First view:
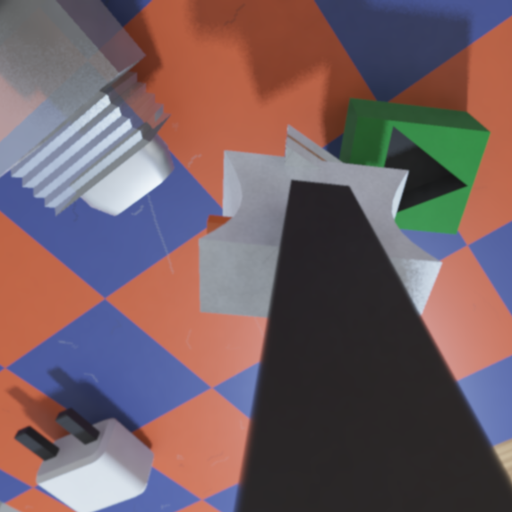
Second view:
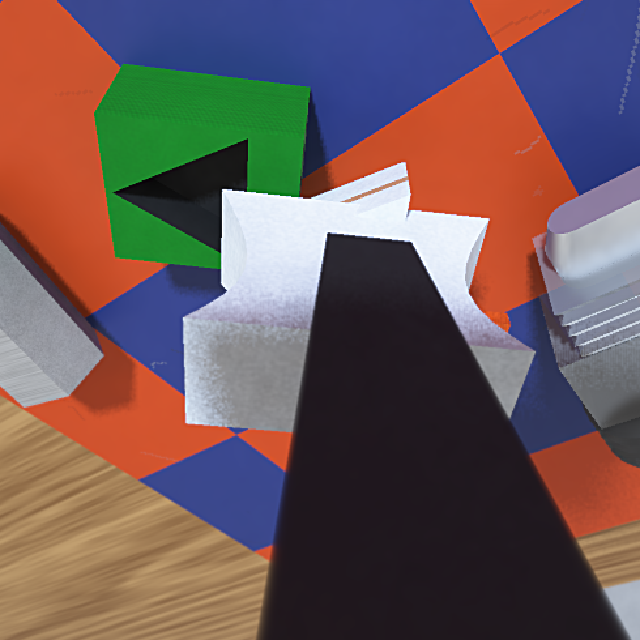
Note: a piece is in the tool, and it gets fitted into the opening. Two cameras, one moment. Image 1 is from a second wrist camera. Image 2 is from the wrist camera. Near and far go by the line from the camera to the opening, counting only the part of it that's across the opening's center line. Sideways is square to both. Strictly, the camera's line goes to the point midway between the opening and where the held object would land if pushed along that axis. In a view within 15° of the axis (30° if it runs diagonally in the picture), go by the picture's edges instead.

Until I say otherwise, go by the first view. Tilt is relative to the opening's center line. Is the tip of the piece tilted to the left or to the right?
The tip is tilted to the right.
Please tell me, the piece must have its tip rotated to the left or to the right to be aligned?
To the left.
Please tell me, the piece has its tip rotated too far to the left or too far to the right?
Too far to the right.
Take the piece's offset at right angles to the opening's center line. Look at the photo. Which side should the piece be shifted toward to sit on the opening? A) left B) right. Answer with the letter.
B
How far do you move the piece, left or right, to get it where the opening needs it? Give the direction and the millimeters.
24.1 mm right
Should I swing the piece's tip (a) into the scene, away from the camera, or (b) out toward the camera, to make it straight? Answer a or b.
a
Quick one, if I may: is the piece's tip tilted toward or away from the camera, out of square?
Toward
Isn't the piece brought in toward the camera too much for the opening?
Yes
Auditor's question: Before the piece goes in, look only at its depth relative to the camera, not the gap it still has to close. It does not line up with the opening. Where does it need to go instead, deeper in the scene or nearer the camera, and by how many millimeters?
Deeper in the scene, 12.1 mm
